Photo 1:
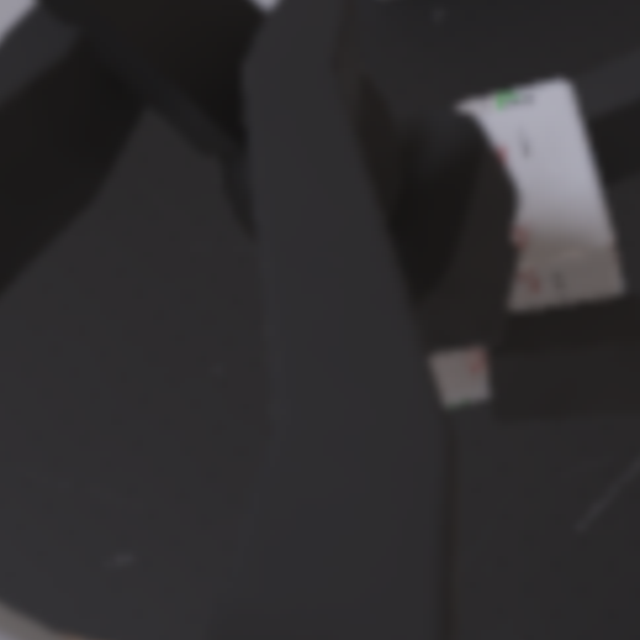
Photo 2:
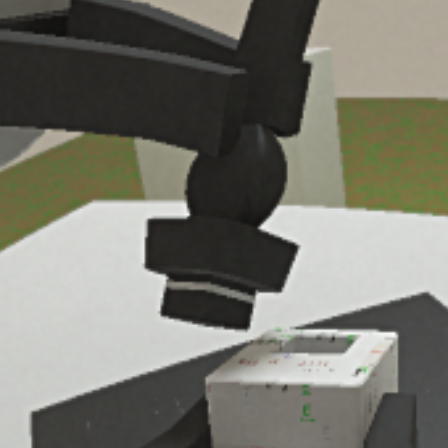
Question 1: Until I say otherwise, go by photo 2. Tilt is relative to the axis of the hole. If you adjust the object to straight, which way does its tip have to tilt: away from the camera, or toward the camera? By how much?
Away from the camera, 17 degrees

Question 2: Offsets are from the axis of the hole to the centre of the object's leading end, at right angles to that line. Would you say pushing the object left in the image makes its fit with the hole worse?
Yes

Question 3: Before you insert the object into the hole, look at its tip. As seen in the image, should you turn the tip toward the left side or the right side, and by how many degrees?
The right side, 14 degrees

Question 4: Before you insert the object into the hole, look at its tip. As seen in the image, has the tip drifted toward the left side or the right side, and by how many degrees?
The left side, 14 degrees

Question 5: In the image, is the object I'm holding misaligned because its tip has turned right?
No
